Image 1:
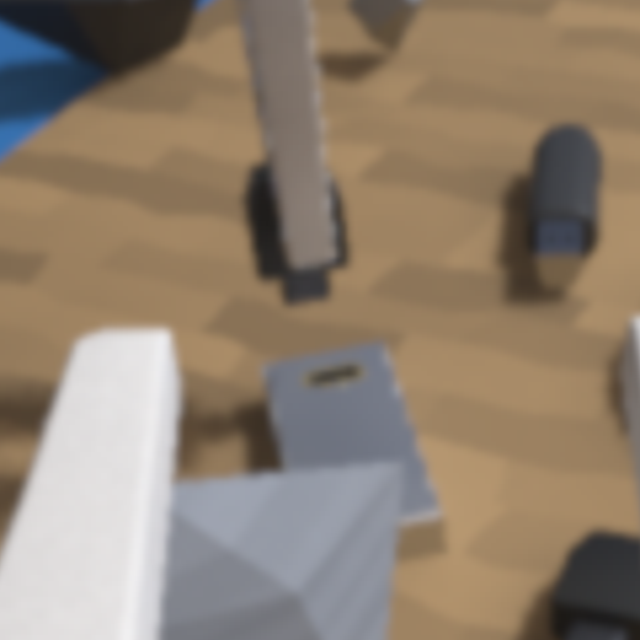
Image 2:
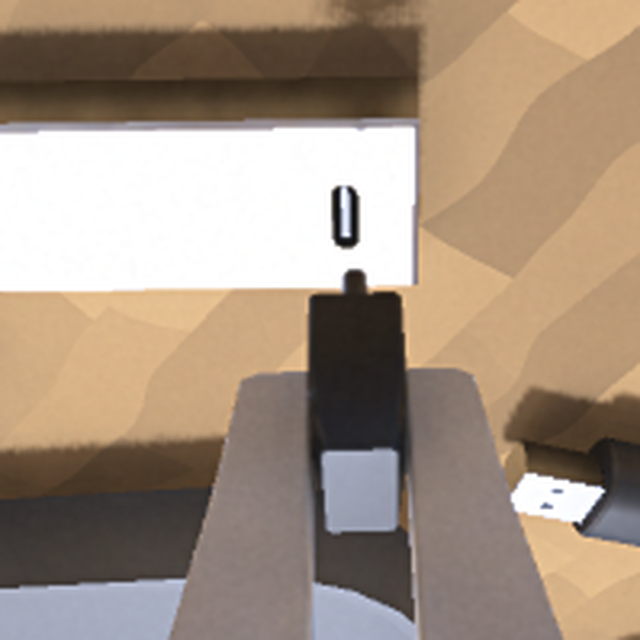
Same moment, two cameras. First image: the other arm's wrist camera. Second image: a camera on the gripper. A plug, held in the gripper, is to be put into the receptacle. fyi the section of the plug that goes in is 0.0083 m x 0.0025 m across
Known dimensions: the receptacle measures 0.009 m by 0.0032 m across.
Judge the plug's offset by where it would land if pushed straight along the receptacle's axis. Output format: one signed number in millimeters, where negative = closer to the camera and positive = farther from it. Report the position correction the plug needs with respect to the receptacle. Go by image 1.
-1
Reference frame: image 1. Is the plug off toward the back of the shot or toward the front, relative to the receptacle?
Toward the back
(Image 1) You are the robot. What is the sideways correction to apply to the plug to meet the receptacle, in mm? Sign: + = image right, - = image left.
+2 mm
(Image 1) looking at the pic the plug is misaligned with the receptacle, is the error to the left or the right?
to the left
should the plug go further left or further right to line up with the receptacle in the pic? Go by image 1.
further right
